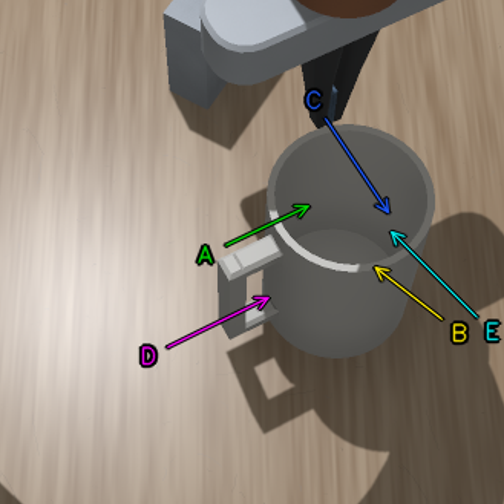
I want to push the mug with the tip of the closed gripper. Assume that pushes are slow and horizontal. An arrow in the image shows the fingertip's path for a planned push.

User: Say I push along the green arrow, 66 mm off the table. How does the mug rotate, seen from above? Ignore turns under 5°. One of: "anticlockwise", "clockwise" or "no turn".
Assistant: clockwise
